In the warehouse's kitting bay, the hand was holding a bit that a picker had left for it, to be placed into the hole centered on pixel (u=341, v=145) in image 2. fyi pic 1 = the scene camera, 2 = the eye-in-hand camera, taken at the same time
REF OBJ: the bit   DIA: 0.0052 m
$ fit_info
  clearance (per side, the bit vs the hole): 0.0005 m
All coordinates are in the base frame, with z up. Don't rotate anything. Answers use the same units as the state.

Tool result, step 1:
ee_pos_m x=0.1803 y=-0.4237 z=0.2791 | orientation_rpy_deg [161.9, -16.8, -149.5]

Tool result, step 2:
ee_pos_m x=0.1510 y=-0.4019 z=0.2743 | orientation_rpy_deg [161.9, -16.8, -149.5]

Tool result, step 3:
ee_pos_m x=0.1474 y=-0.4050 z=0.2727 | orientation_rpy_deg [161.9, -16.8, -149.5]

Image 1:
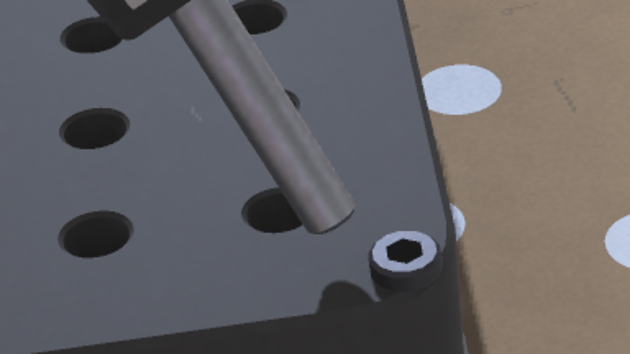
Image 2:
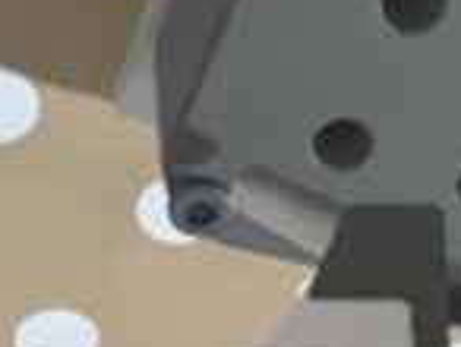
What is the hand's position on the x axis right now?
0.1474 m
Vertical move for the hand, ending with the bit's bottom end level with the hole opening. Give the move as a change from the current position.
x=0.0000 y=0.0000 z=-0.0045
